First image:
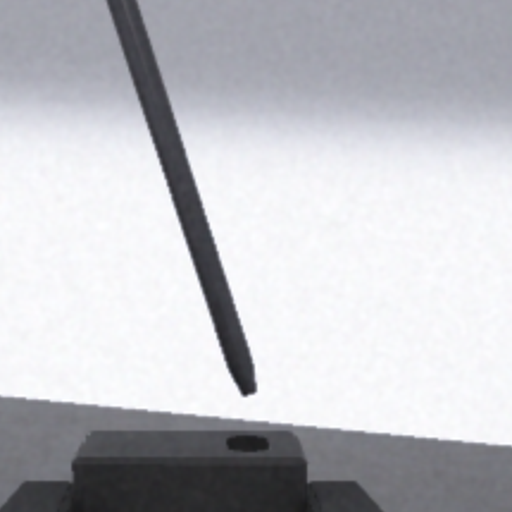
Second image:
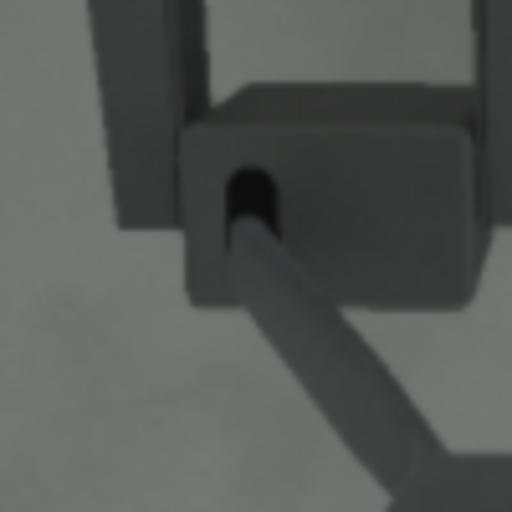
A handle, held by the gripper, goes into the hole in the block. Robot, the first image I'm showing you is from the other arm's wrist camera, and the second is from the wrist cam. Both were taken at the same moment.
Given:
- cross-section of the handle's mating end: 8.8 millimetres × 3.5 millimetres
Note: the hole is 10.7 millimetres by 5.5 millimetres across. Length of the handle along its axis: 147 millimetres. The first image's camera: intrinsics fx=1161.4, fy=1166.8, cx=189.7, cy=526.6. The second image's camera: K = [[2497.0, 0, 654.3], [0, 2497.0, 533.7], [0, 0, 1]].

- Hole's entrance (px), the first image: (247, 443)
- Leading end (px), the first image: (249, 393)
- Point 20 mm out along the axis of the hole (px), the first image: (249, 285)
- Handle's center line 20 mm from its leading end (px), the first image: (200, 243)
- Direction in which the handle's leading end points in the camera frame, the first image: [0.32, 0.93, 0.19]
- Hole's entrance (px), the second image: (252, 219)
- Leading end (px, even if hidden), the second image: (241, 251)
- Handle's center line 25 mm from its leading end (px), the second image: (292, 314)
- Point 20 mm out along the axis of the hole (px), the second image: (220, 254)
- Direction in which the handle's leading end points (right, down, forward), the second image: [-0.33, -0.33, 0.89]
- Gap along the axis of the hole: 6.1 mm
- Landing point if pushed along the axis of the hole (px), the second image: (250, 241)
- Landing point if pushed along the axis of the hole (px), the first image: (249, 440)
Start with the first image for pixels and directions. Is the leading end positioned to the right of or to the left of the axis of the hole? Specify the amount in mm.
0.2 mm right
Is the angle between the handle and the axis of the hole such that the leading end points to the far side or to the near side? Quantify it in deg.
3 degrees to the near side
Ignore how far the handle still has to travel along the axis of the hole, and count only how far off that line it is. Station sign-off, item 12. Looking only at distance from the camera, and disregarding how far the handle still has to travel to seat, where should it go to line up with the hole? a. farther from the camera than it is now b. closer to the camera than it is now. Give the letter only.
b
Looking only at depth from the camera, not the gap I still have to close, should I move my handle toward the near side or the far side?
Toward the near side.
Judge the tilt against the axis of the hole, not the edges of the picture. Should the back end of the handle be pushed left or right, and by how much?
Right, 19°
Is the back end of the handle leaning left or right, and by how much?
Left, 19°
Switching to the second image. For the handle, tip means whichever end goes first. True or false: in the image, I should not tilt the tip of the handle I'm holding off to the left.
True
